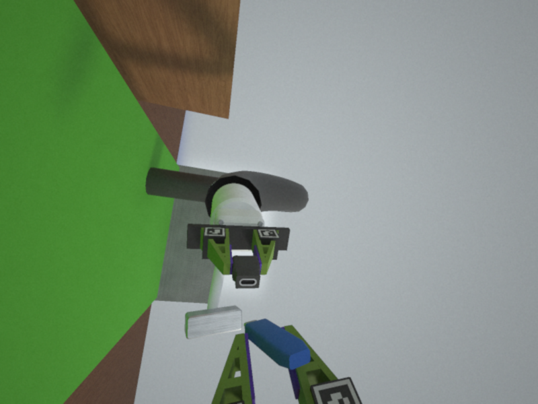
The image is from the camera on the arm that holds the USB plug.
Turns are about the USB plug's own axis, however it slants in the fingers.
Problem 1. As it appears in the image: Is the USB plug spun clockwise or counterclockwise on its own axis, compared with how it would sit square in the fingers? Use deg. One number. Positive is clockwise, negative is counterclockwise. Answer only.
3
